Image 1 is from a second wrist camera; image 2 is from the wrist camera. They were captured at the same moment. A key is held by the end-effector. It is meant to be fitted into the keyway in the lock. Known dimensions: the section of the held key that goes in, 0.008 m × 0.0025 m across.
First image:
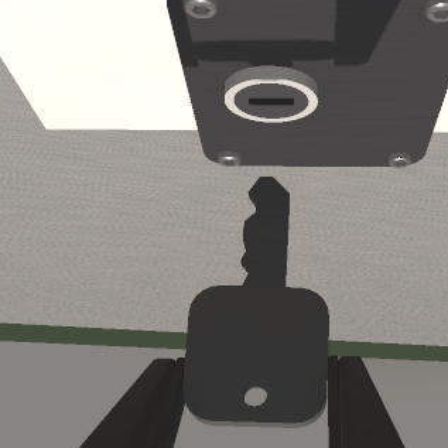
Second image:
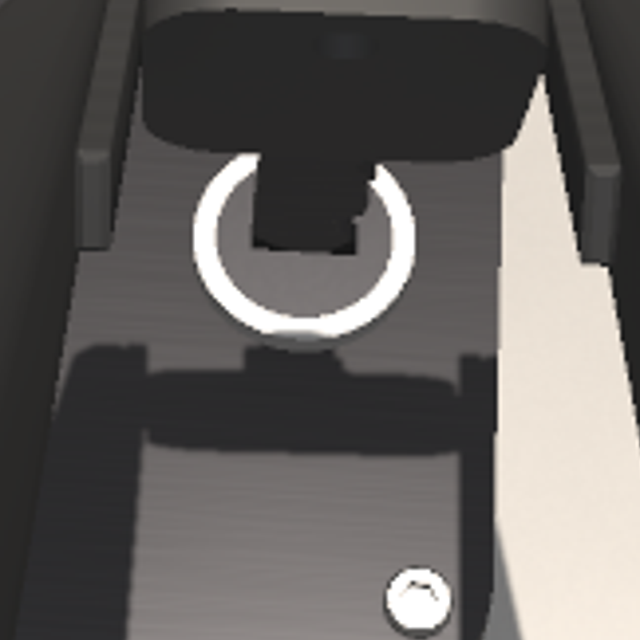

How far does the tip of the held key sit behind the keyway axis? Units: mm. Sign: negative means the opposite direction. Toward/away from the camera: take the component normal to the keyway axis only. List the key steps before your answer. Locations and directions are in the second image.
The second image: tip at x=307, y=234, keyway at x=304, y=236
The first image: tip at x=267, y=180, keyway at x=271, y=101
Let g be the gap along the axis, d the offset away from the second image's camera, and s the offset to the right in the second image
s ≈ 0.2 mm
In the second image it looks 0.1 mm out along the axis: 0.42 g + 0.91 d = 0.1
In the first image it looks 13.1 mm out along the axis: 0.89 g + 0.45 d + 0.02 s = 13.1
Solving: g = 19.1 mm, d = -8.7 mm
Final answer: -8.7
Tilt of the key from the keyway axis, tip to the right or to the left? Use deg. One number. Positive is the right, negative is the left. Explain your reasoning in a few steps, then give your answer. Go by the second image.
Tip at x=307, y=234
30 mm back along its center line: x=335, y=76
If it were straight, that would be at x=315, y=25
The difference has a component of 22.0 px to the right
At about 16.48 px/mm, that's 22.0 / 16.48 = 1.3 mm
Its back end leans asin(1.3 / 30) = 2° that way, so its tip points to the left
Final answer: -2
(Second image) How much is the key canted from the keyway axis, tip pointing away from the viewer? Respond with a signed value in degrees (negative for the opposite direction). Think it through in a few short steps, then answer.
If it were straight, the key would be seen about 25° from end-on
It's seen about 19° from end-on
Its back end leans 25 - 19 = 6° toward the viewer, so its tip points away from the viewer
Final answer: 6
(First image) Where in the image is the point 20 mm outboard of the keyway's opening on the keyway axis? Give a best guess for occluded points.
x=271, y=203
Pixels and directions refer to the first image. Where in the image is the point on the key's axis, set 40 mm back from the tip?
x=255, y=402
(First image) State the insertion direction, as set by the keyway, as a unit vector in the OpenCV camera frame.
[-0.02, -0.99, 0.16]
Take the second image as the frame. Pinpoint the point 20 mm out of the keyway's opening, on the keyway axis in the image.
x=308, y=118
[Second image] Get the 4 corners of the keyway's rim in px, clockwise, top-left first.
x=252, y=216, x=358, y=223, x=356, y=256, x=249, y=249
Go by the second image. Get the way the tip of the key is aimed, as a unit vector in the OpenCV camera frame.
[-0.03, 0.42, 0.91]
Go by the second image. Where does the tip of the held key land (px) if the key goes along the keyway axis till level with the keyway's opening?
x=303, y=340
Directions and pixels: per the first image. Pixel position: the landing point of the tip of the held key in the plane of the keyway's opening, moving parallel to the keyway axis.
x=267, y=78
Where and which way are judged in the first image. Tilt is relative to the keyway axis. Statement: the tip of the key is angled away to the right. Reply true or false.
true
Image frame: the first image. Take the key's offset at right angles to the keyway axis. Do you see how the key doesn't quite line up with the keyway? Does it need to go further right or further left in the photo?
It needs to go further right.
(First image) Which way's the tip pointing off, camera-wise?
Away from the camera.
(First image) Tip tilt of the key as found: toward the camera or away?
As found, the tip is tilted 6° away from the camera.
